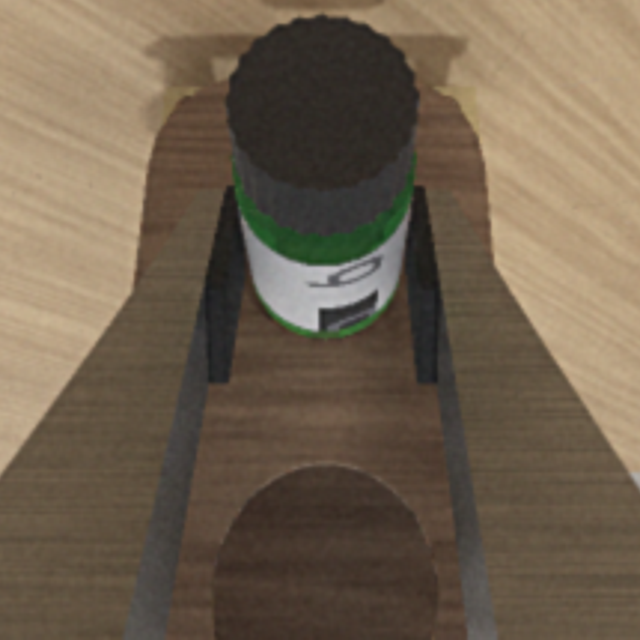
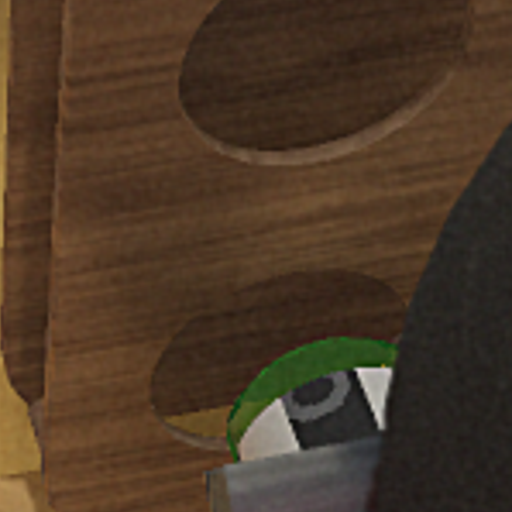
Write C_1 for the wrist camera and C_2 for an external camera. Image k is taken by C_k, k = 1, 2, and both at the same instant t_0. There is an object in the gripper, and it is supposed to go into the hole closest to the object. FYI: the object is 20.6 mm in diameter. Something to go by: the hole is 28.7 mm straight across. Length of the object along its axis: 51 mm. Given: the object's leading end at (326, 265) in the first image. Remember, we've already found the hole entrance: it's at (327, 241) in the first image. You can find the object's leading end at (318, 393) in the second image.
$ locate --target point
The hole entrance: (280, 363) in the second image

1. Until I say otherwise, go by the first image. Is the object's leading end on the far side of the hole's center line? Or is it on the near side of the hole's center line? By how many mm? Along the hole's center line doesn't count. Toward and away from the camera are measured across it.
7.1 mm to the near side
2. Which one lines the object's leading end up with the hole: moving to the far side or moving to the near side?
far side
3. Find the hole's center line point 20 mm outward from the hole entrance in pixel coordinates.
(326, 188)
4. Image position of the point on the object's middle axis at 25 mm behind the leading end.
(324, 196)
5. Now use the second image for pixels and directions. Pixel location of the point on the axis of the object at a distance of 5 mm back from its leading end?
(333, 431)
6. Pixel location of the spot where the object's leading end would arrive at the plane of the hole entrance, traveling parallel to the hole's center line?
(288, 318)
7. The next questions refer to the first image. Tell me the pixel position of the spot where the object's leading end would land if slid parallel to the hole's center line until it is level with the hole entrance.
(327, 289)
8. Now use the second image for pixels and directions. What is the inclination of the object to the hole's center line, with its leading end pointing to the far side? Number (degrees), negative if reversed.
0.7
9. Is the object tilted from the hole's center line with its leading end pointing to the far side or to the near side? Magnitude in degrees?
0.7° to the far side
